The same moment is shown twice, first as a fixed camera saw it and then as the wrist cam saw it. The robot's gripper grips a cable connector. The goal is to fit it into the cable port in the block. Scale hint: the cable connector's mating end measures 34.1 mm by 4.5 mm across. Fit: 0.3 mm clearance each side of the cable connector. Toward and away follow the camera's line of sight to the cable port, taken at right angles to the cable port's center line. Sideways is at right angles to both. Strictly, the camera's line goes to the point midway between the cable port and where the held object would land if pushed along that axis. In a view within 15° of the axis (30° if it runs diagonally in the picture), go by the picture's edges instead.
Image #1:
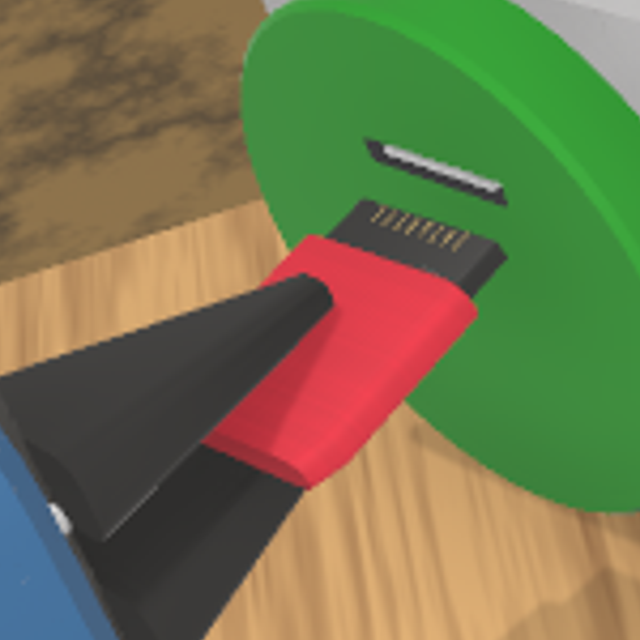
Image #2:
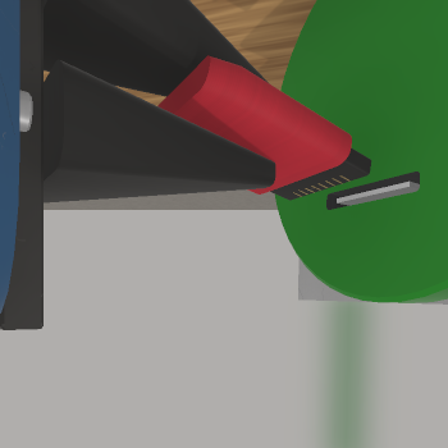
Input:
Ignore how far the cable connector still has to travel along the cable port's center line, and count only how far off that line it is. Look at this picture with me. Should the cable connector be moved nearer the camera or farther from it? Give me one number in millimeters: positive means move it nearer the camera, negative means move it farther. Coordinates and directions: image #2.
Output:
+8.7 mm
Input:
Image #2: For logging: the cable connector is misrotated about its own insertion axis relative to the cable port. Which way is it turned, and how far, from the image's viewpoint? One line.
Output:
counterclockwise 2 degrees
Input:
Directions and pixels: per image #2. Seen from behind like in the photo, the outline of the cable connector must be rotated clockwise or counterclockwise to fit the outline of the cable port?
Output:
clockwise
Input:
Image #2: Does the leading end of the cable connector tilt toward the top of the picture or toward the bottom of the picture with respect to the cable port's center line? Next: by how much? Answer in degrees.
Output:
Down, 10°
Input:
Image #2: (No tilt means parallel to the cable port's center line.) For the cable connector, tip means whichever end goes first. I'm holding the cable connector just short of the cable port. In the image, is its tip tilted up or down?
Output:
Down
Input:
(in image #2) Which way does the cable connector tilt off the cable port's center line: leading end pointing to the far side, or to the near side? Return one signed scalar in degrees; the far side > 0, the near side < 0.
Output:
-4
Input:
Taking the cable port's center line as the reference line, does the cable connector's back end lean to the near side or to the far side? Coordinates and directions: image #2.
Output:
Far side
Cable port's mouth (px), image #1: [434, 171]
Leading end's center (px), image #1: [434, 227]
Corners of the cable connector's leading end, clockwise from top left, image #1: [361, 196], [498, 240], [510, 259], [373, 214]
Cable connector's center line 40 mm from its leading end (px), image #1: [266, 410]
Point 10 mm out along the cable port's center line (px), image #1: [390, 205]
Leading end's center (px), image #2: [326, 182]
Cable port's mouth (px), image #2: [368, 192]
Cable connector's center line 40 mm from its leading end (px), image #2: [202, 119]
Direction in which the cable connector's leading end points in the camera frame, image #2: [0.78, 0.20, 0.59]
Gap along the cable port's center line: 8.7 mm
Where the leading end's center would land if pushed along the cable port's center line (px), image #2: [347, 187]
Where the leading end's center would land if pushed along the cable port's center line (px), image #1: [472, 197]
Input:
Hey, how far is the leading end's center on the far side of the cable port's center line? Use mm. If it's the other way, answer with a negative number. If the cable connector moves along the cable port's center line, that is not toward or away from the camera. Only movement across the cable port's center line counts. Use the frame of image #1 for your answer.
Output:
-4.8
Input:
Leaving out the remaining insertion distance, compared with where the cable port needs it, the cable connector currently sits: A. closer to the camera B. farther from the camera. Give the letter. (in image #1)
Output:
A
